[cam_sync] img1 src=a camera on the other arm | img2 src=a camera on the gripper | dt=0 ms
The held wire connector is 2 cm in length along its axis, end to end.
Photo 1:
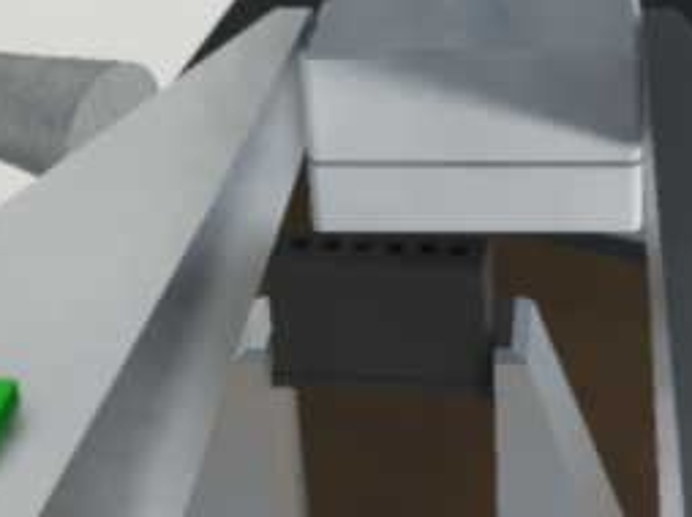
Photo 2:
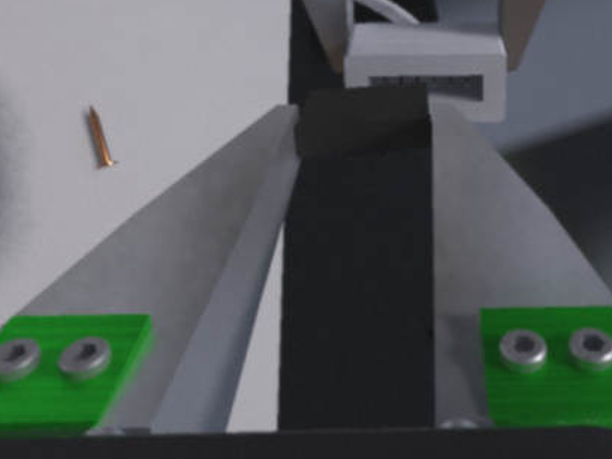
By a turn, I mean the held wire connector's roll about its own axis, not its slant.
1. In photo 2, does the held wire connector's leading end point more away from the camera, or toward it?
away
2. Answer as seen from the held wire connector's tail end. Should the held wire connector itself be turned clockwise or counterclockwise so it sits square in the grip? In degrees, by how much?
clockwise, 3.9°
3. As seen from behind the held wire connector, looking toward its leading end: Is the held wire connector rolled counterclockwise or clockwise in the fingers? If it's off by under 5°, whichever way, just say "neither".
neither
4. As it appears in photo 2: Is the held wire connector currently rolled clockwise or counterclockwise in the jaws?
counterclockwise
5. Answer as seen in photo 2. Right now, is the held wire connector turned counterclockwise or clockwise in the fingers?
counterclockwise
